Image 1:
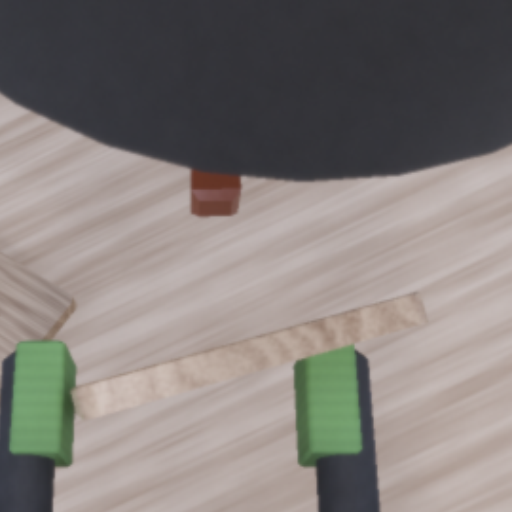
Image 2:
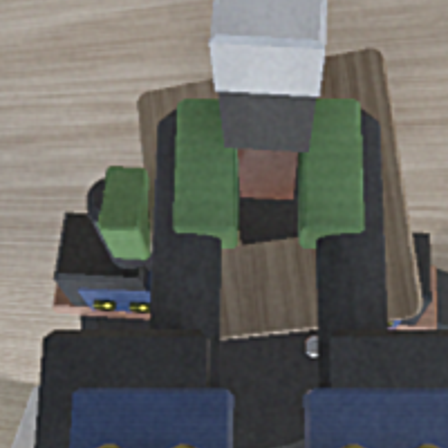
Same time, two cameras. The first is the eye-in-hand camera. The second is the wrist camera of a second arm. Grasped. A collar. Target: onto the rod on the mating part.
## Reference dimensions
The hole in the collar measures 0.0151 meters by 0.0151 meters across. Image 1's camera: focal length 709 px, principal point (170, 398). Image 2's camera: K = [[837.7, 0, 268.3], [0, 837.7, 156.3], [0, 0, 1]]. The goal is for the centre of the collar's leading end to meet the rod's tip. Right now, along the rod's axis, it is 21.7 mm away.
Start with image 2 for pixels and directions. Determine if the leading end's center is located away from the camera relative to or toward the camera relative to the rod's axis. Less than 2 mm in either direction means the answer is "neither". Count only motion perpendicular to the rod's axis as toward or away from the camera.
away
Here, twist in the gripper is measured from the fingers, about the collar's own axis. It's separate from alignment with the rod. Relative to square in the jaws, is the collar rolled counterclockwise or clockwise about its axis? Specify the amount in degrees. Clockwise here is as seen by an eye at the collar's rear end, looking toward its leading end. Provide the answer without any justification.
11 deg clockwise
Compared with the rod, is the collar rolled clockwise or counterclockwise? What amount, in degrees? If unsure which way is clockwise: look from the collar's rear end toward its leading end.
9 deg clockwise
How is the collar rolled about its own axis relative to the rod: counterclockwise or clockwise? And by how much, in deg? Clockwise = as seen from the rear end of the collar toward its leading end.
9 deg clockwise
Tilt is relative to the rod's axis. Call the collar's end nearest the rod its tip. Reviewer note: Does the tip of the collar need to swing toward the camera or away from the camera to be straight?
The tip needs to swing 15° away from the camera.
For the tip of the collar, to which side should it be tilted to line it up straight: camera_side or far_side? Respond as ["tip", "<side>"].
["tip", "far_side"]
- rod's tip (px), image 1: (215, 209)
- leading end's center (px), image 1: (215, 348)
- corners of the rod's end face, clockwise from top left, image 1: (199, 201), (232, 201), (230, 216), (198, 216)
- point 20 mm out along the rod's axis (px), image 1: (216, 330)
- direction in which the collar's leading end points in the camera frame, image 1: [-0.27, -0.96, -0.05]
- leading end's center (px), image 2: (269, 198)
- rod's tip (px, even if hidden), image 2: (268, 176)
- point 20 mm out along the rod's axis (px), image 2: (267, 216)
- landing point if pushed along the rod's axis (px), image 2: (269, 152)
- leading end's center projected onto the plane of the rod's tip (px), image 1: (214, 220)
